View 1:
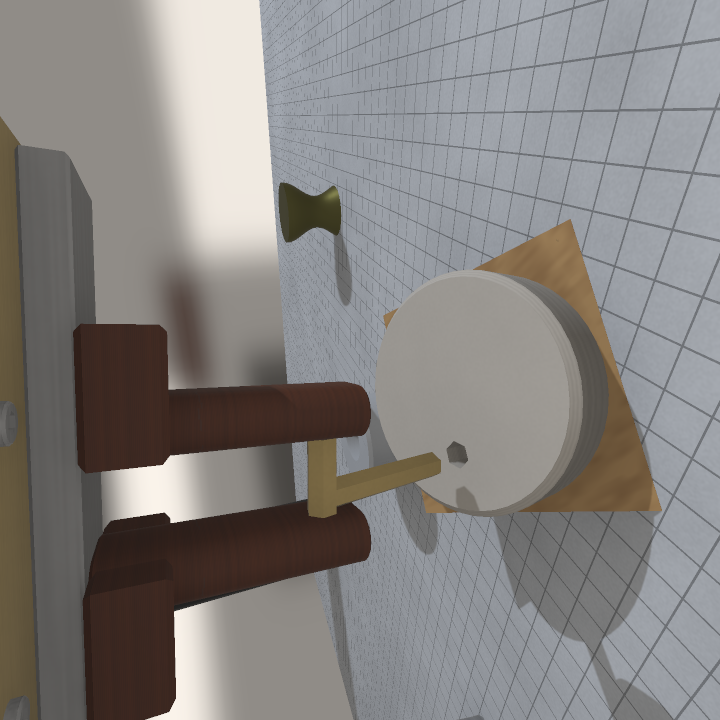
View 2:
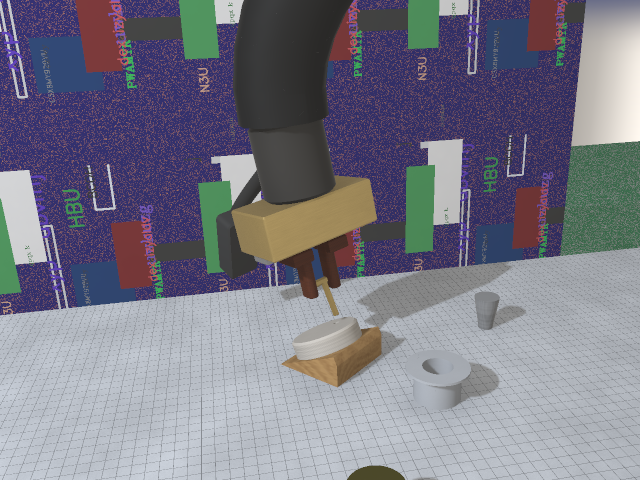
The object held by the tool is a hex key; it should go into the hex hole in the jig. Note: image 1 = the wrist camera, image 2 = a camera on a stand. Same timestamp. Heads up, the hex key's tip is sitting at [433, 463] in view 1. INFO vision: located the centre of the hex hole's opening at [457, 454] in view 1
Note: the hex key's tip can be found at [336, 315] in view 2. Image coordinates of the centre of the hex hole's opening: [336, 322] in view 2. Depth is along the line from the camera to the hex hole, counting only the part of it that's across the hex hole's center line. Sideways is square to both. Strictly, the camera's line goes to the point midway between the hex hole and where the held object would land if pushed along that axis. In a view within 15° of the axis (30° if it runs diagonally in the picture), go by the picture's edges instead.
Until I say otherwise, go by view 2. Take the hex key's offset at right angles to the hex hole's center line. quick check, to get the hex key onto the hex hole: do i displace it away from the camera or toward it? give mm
away from the camera, 1.1 mm

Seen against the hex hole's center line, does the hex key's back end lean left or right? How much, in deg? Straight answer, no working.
0°

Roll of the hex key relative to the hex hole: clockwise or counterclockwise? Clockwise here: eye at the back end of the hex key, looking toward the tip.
Clockwise

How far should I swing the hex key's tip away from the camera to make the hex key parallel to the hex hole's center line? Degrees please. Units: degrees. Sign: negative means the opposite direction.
0
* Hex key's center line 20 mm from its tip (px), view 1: [372, 481]
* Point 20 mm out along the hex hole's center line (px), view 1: [400, 470]
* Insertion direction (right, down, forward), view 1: [0.76, -0.03, 0.65]
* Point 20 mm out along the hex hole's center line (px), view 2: [328, 301]
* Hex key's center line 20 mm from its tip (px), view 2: [328, 294]
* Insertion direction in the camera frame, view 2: [0.35, 0.93, 0.06]
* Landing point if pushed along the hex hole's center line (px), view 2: [339, 321]
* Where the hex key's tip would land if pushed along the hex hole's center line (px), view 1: [450, 459]

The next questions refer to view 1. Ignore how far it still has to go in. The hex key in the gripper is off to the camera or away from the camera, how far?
Away from the camera, 2.5 mm.

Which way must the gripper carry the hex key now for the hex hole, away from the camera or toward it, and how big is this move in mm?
Toward the camera, 2.5 mm.
